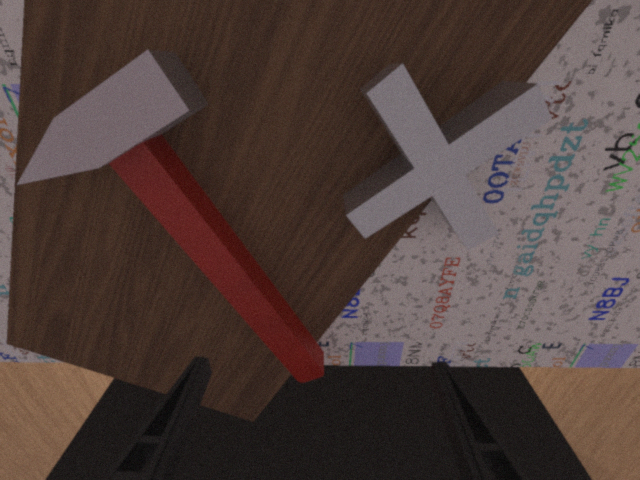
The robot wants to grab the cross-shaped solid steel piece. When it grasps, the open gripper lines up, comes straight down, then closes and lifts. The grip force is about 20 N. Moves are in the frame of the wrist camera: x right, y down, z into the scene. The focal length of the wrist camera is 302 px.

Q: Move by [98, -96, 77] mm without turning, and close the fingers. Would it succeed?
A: No

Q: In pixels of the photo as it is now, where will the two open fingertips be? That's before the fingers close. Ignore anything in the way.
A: [414, 157] and [542, 159]

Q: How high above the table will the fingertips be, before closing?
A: 20 mm
